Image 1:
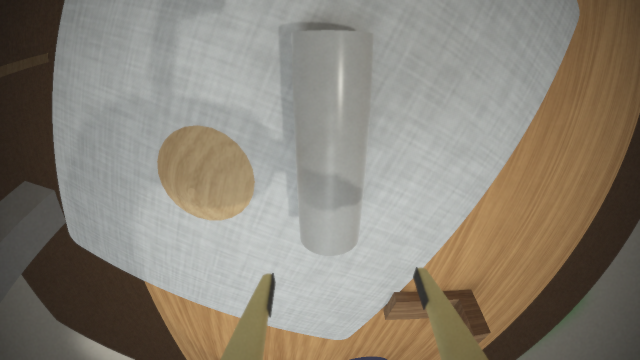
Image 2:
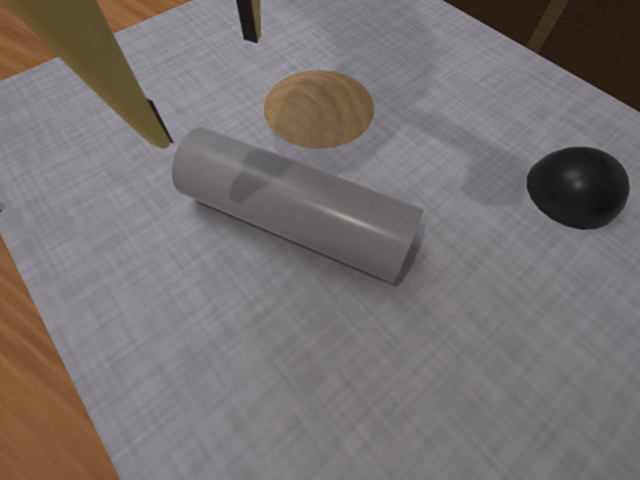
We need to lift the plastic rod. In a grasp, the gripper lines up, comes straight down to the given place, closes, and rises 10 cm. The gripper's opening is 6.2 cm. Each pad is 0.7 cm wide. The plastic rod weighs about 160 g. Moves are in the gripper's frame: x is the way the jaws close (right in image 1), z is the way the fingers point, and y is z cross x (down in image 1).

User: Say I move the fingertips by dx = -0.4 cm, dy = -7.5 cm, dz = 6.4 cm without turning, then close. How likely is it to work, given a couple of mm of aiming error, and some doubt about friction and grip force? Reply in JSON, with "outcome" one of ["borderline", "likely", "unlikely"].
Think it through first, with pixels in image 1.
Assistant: Open fingertips: (269, 75) and (388, 74)
Their height above the table: 2.5 cm
Way in: clear.
The fingers overlap it by 1.7 cm from their tips.
Width at the pads: 4.0 cm
Once gripped, the pads press on it about 15° from head-on.
Weight: about 160 g
Center of mass: (331, 148), 4.4 cm horizontally from the middle of where it's gripped
The pads can hold that.
Answer: {"outcome": "likely"}

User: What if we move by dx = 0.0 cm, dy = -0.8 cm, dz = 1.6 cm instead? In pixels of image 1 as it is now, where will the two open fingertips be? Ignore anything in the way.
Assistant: (276, 239) and (408, 235)

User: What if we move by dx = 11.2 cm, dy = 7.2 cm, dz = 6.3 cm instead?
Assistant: (431, 266) and (490, 257)
